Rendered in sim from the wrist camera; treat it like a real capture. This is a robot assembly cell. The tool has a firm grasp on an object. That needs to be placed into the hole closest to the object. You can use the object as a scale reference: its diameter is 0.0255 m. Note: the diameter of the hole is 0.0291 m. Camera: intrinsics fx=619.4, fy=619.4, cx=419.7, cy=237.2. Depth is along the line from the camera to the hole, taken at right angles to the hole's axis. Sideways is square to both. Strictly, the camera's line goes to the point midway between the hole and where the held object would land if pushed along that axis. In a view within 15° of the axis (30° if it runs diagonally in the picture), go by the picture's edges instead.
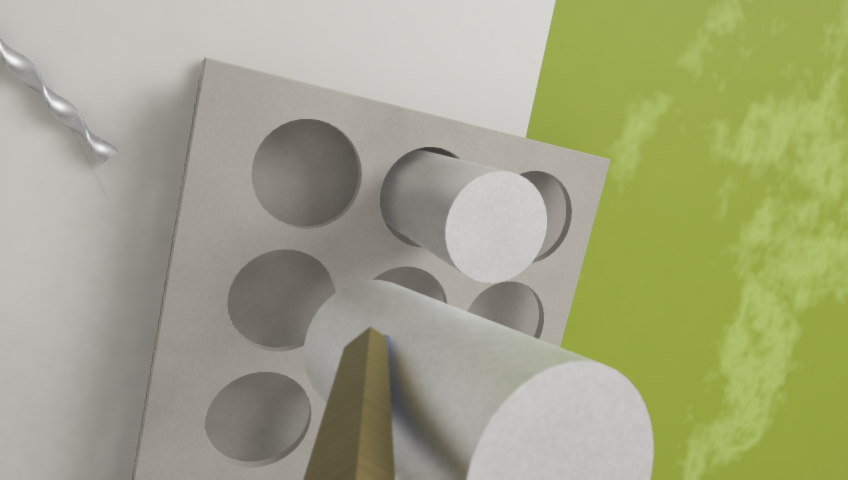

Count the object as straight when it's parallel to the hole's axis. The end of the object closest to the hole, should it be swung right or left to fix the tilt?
It should be swung right.
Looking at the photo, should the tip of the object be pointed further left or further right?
It should be pointed further right.
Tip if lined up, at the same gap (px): (330, 397)
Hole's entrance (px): (283, 301)
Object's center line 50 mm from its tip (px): (530, 453)
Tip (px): (369, 346)
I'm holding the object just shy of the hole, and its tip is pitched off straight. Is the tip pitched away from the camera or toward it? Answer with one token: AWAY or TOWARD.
AWAY
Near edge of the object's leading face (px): (336, 291)
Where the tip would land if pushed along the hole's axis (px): (310, 267)
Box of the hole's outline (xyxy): [227, 249, 335, 351]
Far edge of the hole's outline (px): (309, 342)
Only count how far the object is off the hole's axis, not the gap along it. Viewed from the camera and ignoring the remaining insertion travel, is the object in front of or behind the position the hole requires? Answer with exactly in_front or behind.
in_front
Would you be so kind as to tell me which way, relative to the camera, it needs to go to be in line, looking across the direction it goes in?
Away from the camera
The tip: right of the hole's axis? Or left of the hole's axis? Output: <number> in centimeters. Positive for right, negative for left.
1.09
